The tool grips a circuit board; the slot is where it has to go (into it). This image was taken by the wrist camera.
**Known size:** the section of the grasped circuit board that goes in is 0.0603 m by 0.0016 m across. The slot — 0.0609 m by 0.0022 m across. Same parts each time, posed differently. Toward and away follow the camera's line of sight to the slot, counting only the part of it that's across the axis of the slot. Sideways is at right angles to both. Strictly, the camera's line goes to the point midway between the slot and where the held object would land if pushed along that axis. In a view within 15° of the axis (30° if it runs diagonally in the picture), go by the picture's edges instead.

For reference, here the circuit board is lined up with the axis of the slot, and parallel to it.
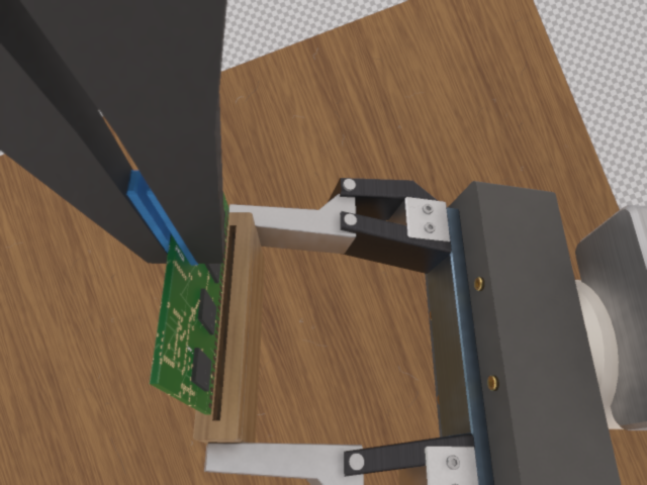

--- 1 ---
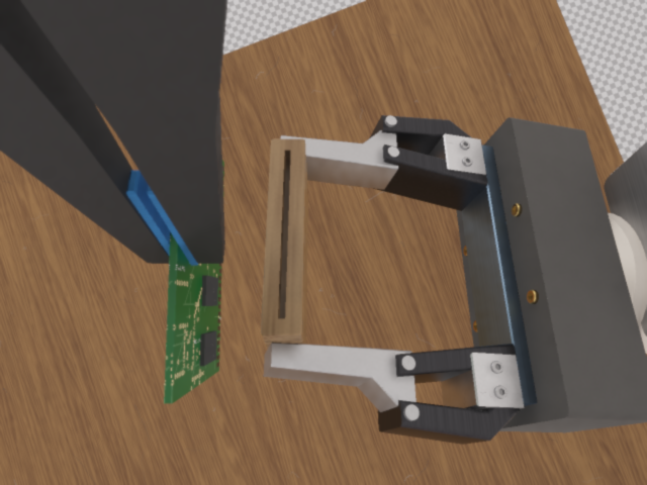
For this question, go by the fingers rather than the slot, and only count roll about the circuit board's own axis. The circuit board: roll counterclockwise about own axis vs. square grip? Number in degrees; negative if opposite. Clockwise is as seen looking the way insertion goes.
0

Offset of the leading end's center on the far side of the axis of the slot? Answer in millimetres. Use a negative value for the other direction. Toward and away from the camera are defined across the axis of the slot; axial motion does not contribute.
-11.4

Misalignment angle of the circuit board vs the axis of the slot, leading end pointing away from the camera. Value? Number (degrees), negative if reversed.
18

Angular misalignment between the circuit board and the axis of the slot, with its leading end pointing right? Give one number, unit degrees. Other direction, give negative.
5
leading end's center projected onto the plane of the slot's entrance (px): (226, 278)

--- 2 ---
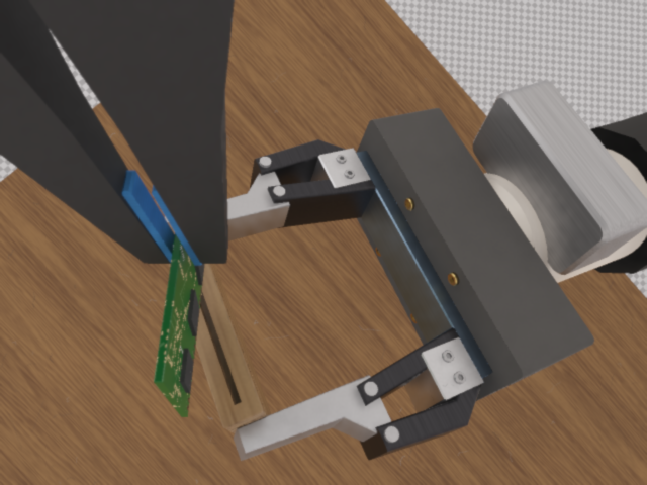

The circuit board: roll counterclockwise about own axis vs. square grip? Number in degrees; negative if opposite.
0

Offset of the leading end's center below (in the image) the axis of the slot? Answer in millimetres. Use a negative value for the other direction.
3.3

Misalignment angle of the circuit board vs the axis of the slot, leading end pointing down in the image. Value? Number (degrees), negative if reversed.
1

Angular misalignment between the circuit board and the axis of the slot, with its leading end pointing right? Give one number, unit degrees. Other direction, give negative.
-8
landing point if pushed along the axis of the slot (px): (209, 321)

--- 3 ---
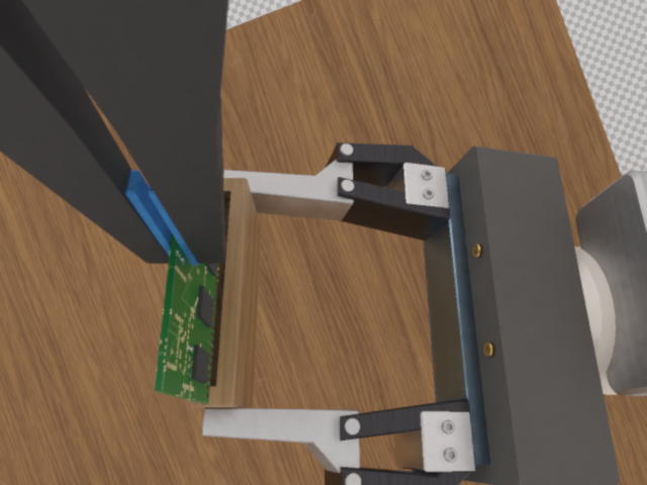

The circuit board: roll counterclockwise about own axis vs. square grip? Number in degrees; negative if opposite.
0

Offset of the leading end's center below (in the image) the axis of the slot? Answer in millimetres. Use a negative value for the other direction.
5.3

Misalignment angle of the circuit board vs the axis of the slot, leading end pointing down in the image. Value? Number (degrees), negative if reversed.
-1

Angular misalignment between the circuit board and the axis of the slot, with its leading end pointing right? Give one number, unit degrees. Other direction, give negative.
-2
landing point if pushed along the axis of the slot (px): (218, 298)

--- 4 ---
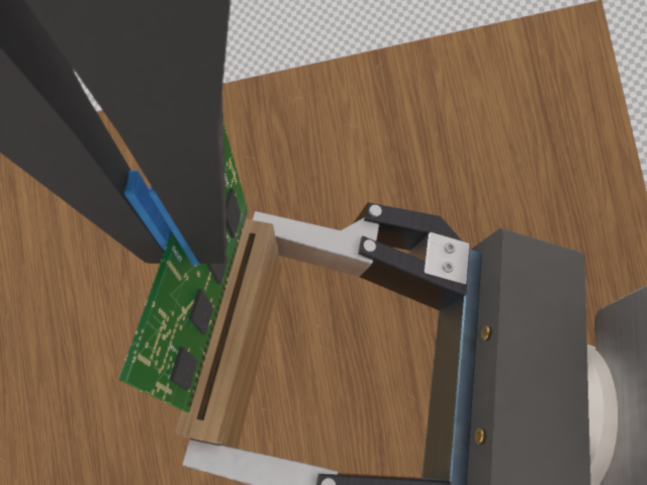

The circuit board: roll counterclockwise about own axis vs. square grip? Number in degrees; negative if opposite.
-11

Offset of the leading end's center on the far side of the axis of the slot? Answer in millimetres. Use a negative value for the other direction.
-0.1

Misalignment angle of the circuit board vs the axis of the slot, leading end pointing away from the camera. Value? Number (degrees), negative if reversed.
0

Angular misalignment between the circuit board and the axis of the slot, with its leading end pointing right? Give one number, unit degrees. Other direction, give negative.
0
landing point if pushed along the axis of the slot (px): (228, 319)

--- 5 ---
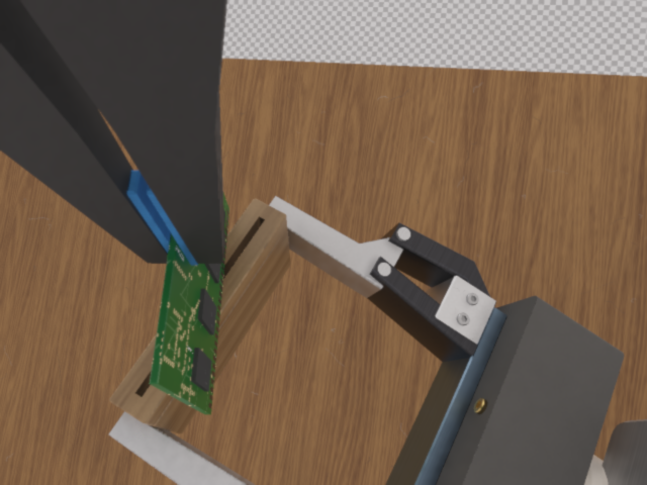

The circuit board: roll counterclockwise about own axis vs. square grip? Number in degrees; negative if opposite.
0

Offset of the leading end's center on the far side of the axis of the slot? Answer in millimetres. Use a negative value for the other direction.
-3.5

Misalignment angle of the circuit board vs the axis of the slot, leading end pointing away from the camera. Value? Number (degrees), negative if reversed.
-1

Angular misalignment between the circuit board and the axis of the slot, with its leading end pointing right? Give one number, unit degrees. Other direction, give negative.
1
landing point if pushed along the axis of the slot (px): (219, 304)

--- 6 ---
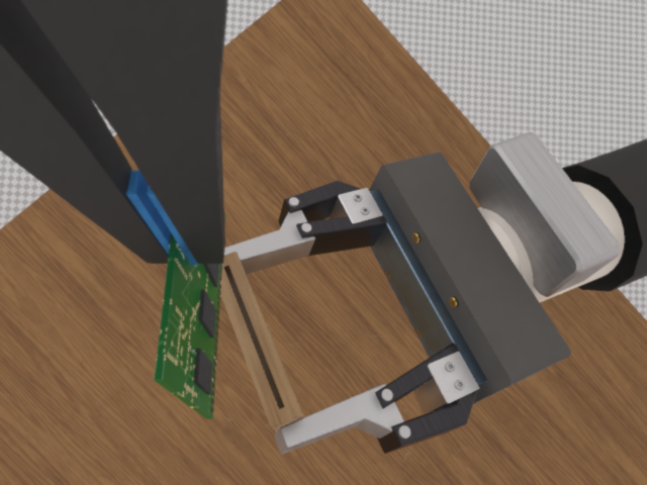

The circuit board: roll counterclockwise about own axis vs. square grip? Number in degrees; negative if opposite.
2

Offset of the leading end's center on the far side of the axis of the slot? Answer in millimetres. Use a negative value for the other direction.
-4.9

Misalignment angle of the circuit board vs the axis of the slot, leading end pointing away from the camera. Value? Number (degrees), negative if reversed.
-2

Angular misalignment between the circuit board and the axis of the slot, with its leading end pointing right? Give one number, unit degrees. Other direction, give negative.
-1
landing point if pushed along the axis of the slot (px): (244, 351)

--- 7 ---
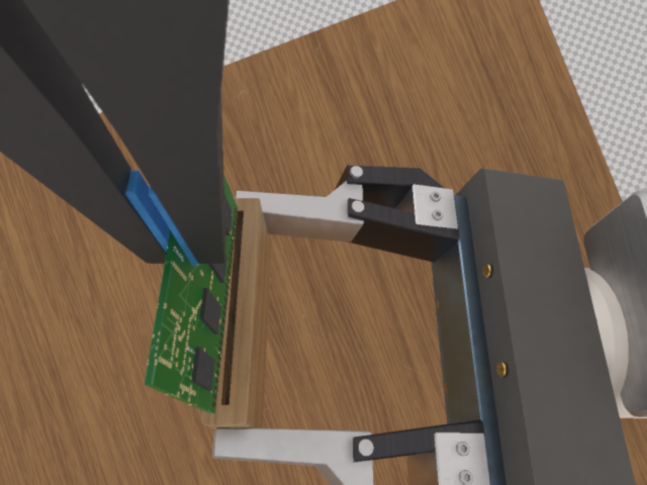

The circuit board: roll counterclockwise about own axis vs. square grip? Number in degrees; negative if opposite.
-2

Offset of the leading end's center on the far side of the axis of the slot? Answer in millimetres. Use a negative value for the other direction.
-2.5

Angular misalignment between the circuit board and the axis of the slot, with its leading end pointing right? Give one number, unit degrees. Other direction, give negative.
2
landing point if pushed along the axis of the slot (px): (229, 310)
